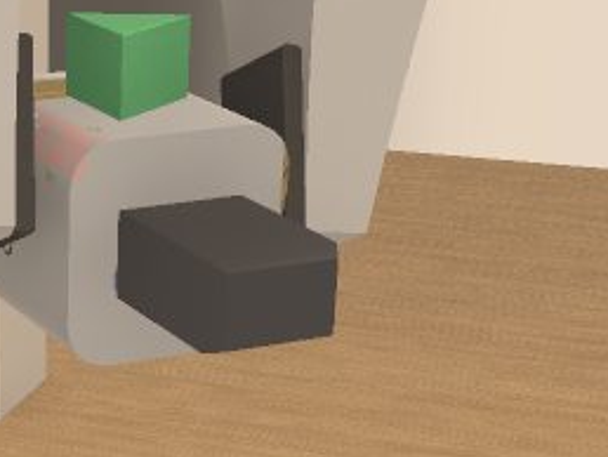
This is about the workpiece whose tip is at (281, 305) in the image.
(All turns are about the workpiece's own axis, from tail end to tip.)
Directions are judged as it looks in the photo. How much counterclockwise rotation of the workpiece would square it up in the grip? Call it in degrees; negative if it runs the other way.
-6
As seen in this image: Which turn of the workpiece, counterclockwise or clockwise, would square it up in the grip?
Clockwise
